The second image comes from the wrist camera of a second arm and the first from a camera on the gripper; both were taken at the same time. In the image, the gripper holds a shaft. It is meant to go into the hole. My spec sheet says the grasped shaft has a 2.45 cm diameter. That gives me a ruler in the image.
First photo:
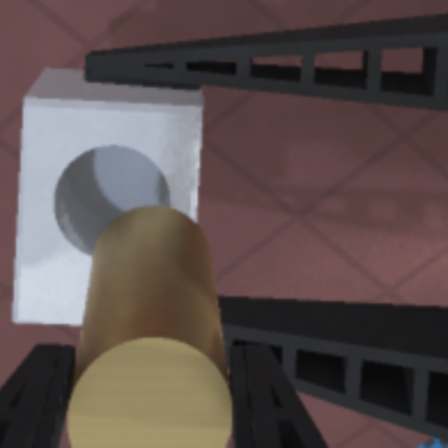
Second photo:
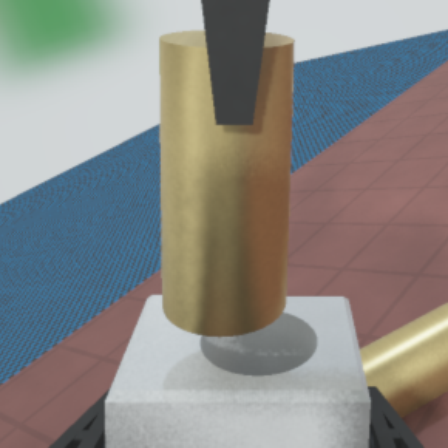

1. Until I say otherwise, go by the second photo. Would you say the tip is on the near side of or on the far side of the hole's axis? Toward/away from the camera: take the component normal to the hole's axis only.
near side
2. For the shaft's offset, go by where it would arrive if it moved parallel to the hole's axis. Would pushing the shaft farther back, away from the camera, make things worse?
No
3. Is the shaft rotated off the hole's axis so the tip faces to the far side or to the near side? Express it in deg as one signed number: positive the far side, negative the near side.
2.6
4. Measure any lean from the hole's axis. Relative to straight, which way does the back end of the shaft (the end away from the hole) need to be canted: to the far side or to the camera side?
Far side
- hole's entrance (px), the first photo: [112, 202]
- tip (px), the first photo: [152, 263]
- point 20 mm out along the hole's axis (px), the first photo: [102, 240]
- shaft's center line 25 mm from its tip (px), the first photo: [151, 324]
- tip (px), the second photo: [225, 300]
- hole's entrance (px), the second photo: [259, 339]
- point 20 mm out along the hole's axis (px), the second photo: [261, 253]
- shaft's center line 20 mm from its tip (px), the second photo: [226, 206]
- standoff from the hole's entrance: 14.5 mm
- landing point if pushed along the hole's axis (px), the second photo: [224, 366]
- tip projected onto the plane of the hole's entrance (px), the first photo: [155, 235]
